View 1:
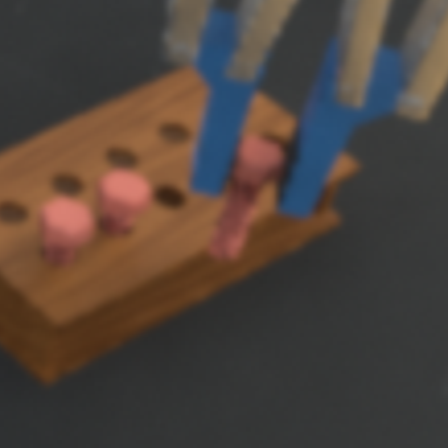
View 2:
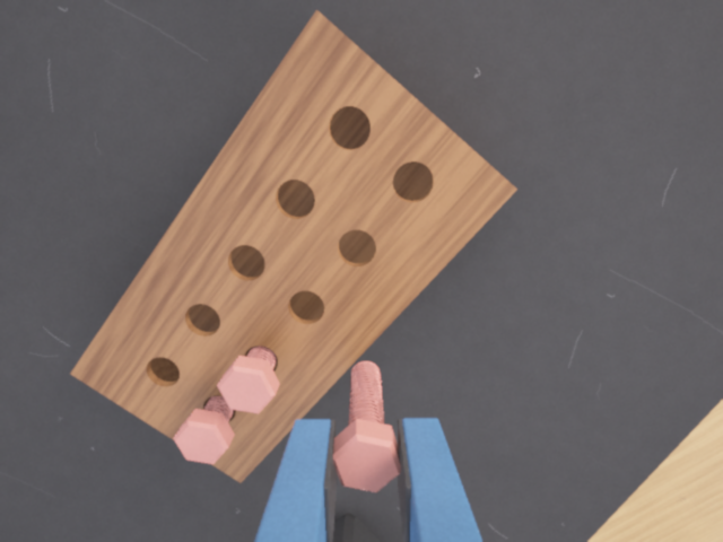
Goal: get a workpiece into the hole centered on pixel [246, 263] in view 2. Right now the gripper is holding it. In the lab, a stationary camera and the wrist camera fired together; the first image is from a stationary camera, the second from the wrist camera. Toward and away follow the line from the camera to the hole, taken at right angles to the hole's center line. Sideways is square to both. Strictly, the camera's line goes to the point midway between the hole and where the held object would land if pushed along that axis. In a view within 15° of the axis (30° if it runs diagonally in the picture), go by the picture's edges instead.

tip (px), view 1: (223,250)
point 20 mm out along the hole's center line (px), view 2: (218,292)
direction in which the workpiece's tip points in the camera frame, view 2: [0.00, -0.30, 0.95]

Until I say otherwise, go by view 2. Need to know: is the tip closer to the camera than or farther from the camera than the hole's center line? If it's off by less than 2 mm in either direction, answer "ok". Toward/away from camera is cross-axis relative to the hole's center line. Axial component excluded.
farther

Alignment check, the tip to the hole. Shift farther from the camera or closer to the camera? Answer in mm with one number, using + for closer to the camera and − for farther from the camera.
18
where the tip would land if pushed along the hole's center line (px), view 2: (365,371)
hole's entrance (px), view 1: (121,158)
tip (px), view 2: (365,373)
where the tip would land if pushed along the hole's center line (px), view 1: (222,254)

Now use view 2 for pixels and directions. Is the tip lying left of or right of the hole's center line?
right

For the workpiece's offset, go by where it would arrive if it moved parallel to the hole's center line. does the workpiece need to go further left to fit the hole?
yes

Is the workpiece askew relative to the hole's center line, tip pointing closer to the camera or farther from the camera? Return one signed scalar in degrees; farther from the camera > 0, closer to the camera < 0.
2

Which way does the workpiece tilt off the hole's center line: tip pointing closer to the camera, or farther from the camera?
farther
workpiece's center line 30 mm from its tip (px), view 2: (366,450)
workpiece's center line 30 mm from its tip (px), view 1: (254,165)

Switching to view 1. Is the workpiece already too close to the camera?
Yes

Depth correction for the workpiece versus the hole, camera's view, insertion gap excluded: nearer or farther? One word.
farther
